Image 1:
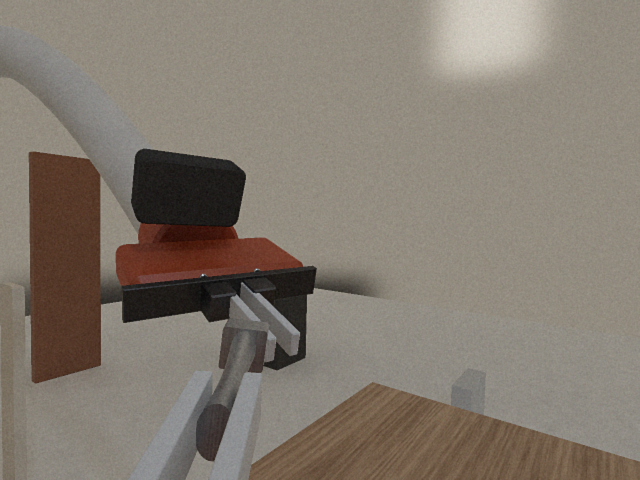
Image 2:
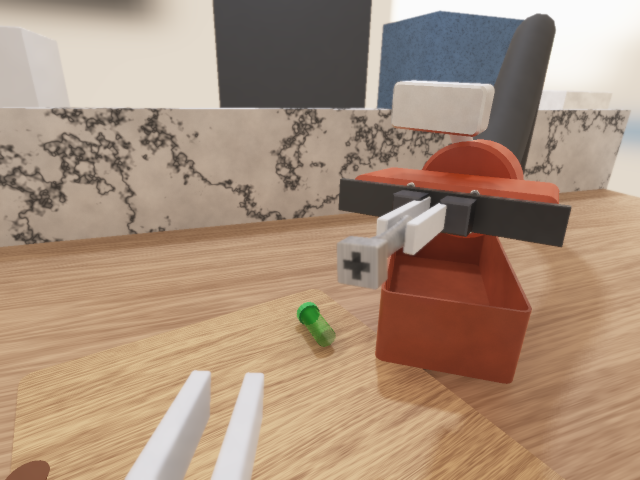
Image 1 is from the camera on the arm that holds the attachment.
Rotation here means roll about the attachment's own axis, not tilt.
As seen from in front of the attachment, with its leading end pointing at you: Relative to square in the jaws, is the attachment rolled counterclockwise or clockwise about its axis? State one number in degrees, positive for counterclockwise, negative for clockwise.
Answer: 4.8
